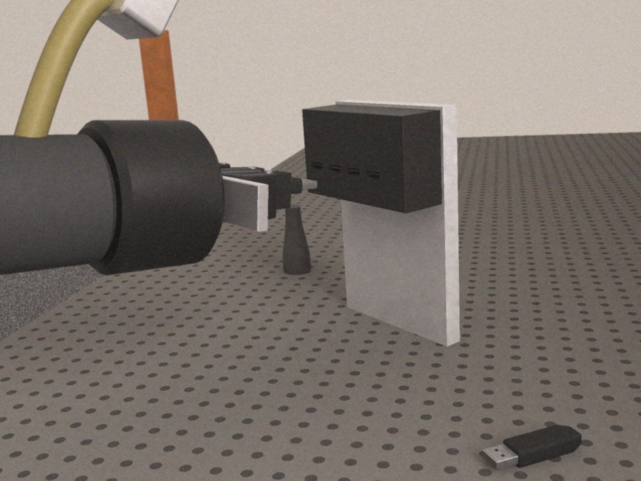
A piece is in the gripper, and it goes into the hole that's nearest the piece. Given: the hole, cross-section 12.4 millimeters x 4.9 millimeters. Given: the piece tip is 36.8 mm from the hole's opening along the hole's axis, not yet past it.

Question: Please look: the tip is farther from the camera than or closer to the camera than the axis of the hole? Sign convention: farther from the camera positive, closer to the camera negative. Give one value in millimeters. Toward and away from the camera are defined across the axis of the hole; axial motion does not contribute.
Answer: -3.9
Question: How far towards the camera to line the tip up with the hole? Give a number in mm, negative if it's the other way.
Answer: -3.9
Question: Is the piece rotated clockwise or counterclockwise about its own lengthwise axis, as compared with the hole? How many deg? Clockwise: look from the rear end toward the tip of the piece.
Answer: 0.0°
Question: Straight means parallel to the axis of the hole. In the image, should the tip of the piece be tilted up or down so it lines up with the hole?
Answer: up
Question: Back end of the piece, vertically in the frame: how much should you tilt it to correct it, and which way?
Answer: 6.2°, down
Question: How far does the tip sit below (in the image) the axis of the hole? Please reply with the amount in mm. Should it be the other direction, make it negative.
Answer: 1.8
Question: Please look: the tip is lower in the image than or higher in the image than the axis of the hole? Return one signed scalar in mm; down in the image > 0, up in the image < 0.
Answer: 1.8
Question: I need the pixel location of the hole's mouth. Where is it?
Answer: [353, 172]
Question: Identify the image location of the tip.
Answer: [310, 183]
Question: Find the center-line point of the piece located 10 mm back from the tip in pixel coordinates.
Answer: [298, 184]
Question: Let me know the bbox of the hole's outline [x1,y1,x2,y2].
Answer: [346, 167, 359, 176]
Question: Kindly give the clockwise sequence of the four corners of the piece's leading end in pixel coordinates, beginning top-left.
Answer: [304, 178], [317, 181], [317, 188], [304, 186]
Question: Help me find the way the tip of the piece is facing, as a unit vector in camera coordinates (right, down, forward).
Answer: [0.77, -0.10, 0.63]
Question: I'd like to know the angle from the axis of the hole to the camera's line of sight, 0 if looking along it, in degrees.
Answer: 51.8
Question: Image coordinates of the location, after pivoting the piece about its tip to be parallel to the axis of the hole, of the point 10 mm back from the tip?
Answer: [297, 186]
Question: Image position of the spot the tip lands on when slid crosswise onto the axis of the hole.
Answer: [306, 181]
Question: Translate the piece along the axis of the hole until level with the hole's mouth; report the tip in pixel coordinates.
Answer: [357, 174]
